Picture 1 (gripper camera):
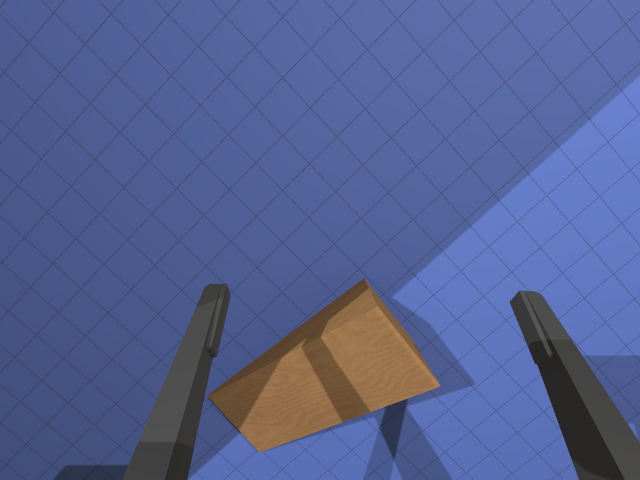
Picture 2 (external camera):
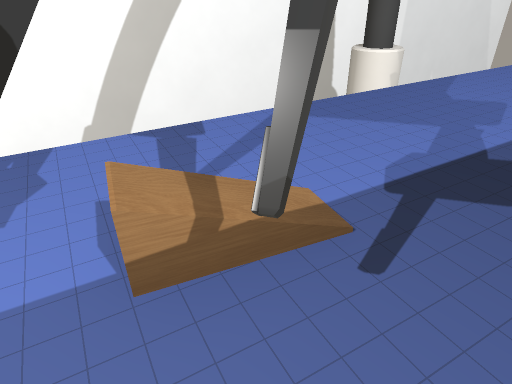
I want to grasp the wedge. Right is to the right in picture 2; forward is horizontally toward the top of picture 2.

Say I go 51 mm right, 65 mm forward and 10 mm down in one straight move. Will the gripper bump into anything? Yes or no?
No
